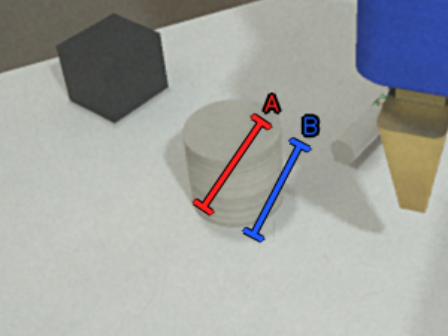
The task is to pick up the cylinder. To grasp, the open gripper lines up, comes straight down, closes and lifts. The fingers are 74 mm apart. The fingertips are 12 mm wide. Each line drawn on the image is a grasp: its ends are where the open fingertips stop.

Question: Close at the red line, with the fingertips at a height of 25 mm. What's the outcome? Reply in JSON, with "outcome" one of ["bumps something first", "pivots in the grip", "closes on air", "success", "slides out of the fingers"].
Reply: {"outcome": "success"}
